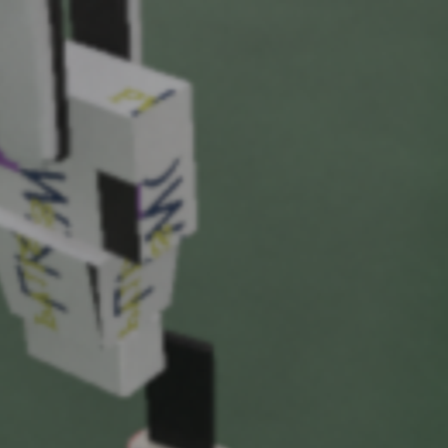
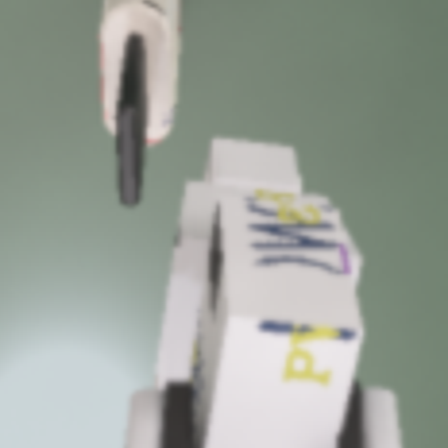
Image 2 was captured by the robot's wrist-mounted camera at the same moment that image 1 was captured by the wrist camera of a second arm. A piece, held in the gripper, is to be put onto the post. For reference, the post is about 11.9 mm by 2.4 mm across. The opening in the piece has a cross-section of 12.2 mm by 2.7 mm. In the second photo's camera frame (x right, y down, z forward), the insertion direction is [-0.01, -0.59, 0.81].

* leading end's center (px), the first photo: [95, 361]
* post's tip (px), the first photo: [178, 335]
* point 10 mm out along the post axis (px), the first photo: [176, 278]
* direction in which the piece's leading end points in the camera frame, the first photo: [-0.03, 0.80, 0.60]
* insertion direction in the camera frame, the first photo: [-0.05, 0.82, 0.56]
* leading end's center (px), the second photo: [239, 218]
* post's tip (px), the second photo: [127, 160]
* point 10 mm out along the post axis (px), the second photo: [122, 203]
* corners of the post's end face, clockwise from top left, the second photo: [119, 115], [131, 115], [135, 203], [124, 203]
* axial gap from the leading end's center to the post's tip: 0.4 mm
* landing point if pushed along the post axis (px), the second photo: [239, 216]
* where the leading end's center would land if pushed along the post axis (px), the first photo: [95, 363]
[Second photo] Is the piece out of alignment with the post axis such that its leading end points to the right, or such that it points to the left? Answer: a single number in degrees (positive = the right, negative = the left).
-3
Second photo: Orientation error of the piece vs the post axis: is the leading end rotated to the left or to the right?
left
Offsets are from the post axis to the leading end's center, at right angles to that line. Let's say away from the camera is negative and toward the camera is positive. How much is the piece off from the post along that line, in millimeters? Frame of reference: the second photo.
-6.0 mm
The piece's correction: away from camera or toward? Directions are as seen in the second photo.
Toward the camera.
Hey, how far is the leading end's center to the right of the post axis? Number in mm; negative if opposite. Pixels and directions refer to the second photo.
+12.5
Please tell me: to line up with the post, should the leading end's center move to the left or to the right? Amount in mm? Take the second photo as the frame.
12.5 mm left
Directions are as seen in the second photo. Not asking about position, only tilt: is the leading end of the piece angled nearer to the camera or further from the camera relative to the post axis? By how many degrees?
0°
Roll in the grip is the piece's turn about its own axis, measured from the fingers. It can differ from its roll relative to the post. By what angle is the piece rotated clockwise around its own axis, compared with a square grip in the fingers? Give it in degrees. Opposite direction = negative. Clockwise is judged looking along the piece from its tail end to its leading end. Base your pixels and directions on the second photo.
+9
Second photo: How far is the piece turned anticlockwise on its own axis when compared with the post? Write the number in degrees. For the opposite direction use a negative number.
-9
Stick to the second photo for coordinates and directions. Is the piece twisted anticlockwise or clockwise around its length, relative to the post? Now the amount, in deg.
9° clockwise
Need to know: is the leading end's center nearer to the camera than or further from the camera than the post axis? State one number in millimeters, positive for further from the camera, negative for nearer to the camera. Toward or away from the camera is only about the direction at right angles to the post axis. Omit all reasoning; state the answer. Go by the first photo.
-6.6
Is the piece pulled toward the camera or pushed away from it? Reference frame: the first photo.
pulled
